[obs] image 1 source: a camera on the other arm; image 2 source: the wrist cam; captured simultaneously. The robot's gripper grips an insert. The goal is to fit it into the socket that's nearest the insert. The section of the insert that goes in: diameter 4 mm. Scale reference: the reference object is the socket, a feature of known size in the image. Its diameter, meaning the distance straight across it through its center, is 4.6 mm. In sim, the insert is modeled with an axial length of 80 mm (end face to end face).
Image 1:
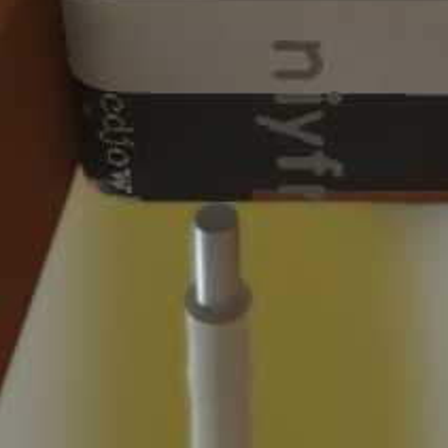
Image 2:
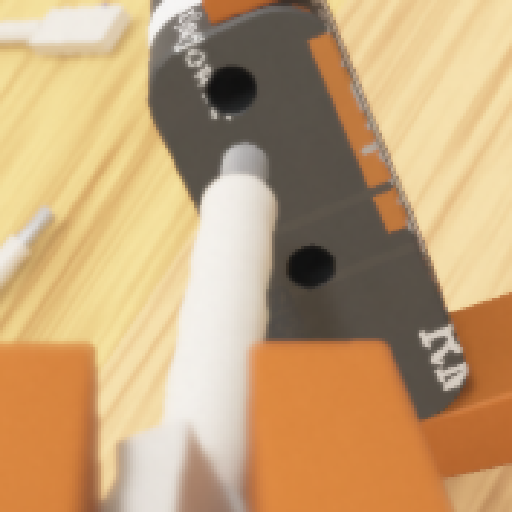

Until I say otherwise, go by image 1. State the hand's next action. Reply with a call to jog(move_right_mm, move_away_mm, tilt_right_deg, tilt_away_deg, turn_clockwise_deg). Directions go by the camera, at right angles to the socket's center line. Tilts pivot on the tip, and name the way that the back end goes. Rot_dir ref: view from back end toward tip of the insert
jog(-3.4, 0.2, 1, -5, 0)
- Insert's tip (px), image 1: (216, 217)
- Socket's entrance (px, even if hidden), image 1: (169, 127)
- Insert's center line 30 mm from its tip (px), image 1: (222, 443)
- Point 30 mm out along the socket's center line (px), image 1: (191, 395)
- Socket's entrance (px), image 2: (231, 90)
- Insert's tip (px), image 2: (245, 164)
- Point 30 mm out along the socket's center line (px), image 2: (245, 226)
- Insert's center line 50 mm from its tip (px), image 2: (200, 482)
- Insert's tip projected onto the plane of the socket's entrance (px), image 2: (240, 124)
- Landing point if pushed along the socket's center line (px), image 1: (210, 124)
